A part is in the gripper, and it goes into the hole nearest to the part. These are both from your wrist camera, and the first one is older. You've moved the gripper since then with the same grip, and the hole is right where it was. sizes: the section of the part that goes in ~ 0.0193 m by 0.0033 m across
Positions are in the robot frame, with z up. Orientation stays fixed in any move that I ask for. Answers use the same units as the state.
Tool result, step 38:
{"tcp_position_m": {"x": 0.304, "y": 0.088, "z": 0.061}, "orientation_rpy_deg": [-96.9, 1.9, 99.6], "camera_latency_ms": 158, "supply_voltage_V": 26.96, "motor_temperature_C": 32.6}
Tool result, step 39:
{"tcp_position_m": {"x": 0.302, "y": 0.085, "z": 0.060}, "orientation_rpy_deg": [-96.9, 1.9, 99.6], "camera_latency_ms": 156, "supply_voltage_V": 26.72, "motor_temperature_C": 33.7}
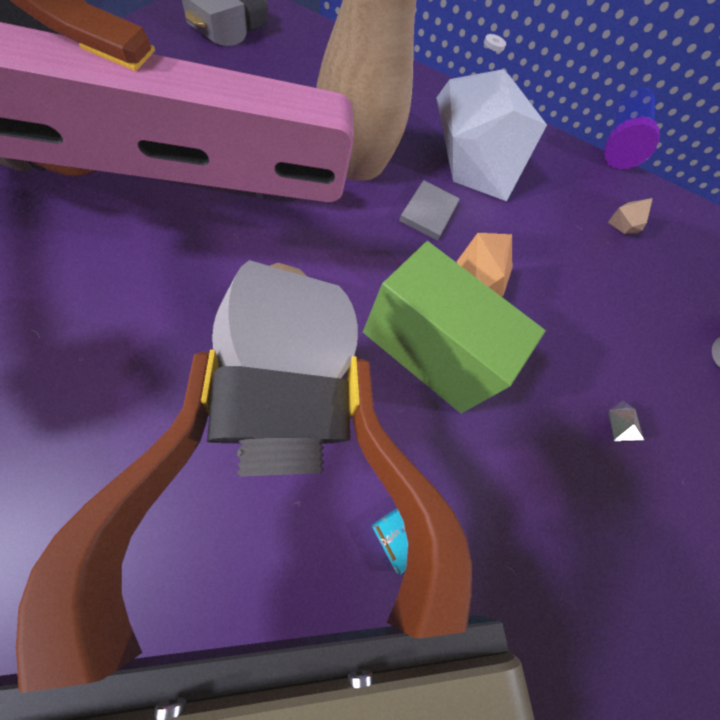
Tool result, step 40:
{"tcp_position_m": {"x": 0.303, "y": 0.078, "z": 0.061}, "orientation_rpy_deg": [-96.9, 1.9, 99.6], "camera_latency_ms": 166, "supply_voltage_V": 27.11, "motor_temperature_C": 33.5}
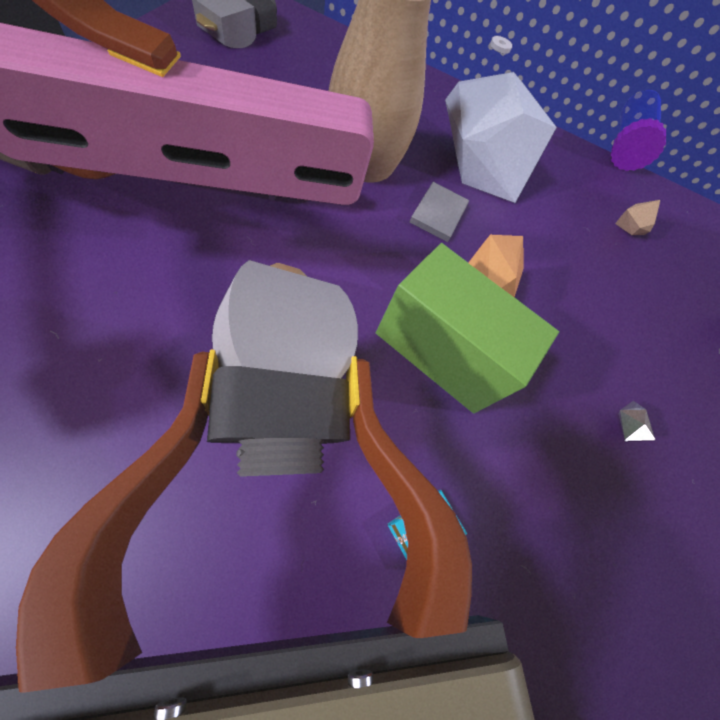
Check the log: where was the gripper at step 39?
{"x": 0.302, "y": 0.085, "z": 0.060}
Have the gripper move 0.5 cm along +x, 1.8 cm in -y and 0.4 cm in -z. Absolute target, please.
{"x": 0.308, "y": 0.060, "z": 0.057}
